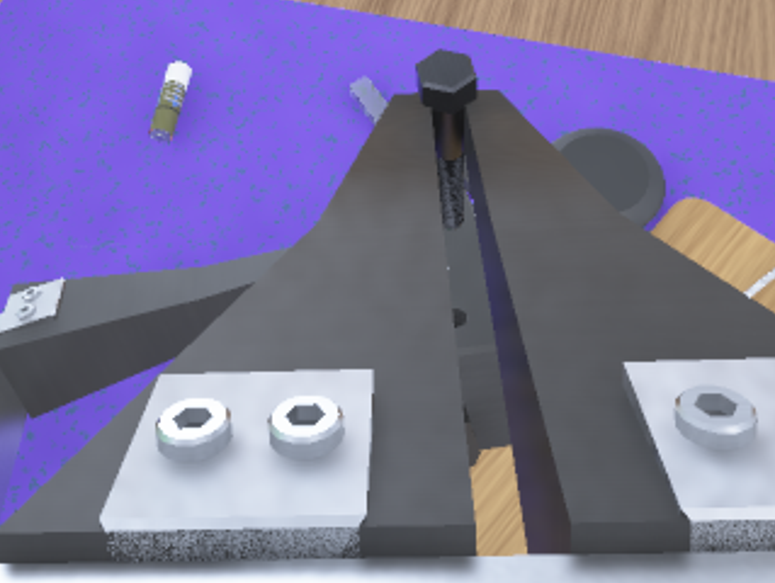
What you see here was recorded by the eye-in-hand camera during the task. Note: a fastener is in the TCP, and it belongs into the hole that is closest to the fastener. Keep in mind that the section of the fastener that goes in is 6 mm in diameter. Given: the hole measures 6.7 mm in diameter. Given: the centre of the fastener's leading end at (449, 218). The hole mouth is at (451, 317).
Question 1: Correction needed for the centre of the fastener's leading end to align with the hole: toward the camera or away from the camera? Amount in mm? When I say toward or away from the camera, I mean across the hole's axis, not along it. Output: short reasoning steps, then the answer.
Tip at (449, 218), hole at (451, 317)
Gap along the axis ≈ 27.3 mm
Pushed straight in, it lands at (452, 329)
Its miss has a component of 11.5 px toward the camera
Scale that way ≈ 3.02 px/mm
Offset = 11.5 / 3.02 = 3.8 mm
=> 3.8 mm away

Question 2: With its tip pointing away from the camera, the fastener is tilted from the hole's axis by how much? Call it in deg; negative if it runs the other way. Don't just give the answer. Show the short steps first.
If it were straight, the fastener would be seen about 58° from end-on
It's seen about 36° from end-on
Its back end leans 58 - 36 = 22° toward the camera, so its tip points away from the camera
=> 22
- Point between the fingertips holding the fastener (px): (446, 118)
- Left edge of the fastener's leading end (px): (434, 219)
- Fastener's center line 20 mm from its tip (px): (447, 154)
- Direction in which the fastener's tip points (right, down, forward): [0.08, 0.70, 0.71]
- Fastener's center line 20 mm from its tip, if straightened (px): (446, 129)
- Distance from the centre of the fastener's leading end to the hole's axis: 3.8 mm
